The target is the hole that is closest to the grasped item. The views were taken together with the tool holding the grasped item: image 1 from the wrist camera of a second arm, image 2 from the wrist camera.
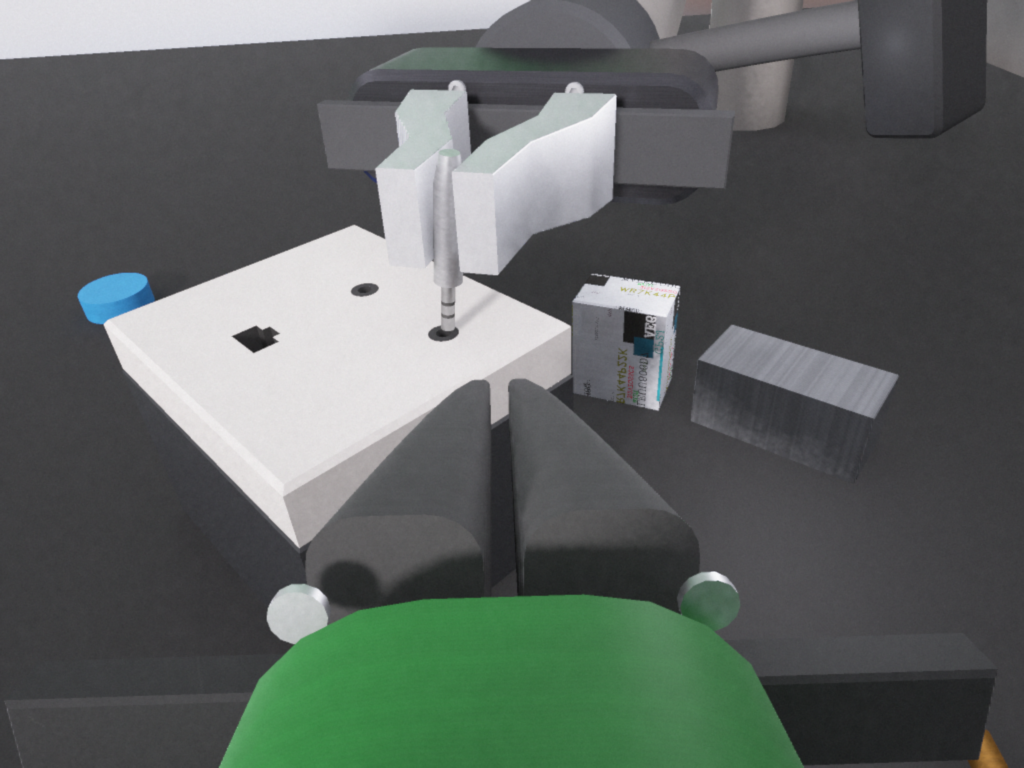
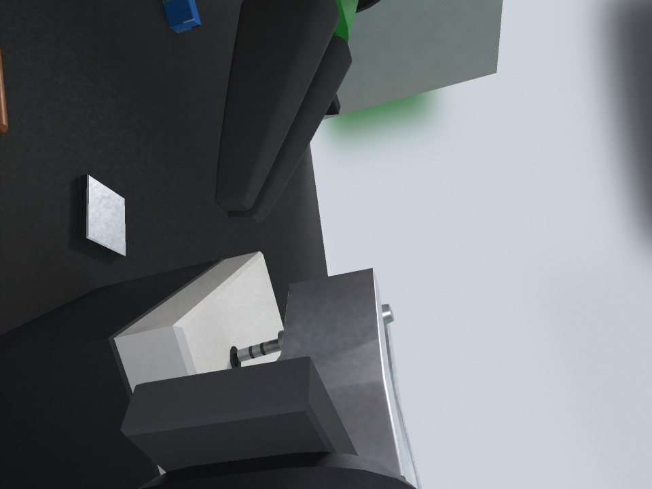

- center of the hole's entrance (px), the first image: [443, 333]
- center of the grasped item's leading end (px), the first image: [447, 329]
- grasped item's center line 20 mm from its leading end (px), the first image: [448, 258]
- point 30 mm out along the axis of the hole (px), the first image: [429, 222]
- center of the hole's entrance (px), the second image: [235, 360]
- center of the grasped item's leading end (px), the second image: [238, 356]
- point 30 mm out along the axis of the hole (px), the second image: [336, 339]
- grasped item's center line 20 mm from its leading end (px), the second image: [303, 337]
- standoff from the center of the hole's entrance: 1.4 mm
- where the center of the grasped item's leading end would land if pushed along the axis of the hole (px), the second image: [233, 357]
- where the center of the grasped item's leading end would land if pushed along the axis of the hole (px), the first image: [448, 333]
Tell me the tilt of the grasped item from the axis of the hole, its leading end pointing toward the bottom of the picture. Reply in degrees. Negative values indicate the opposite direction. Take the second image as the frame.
4
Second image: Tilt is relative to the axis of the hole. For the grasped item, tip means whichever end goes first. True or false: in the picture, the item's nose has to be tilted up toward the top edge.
True
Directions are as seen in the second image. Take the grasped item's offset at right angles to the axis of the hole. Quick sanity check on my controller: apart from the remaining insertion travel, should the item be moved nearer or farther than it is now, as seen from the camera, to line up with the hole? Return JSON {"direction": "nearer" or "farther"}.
{"direction": "farther"}
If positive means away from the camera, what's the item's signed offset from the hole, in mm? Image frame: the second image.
-1.0 mm
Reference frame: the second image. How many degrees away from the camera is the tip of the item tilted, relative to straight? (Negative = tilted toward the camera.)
5°
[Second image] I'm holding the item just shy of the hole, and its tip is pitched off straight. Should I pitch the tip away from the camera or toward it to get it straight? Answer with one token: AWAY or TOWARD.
TOWARD
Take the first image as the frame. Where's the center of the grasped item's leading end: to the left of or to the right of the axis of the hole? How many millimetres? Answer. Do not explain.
right, 1.2 mm
